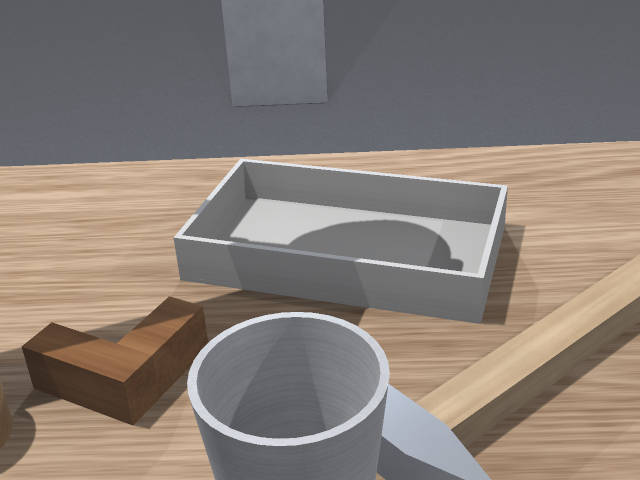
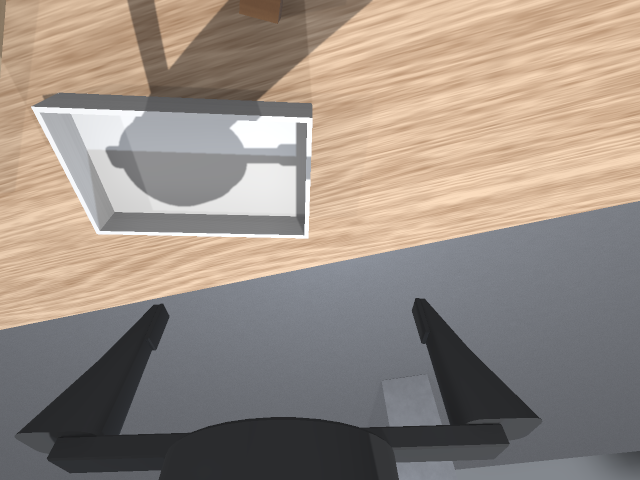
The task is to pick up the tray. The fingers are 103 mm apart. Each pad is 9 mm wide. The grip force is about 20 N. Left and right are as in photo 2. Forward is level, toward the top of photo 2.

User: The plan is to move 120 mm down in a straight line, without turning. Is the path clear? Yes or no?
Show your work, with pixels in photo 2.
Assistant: Path of the gripper's tip: [291, 306] to [298, 169]
Height above the table: 190 mm to 70 mm
Nothing is in the way.
Answer: Yes
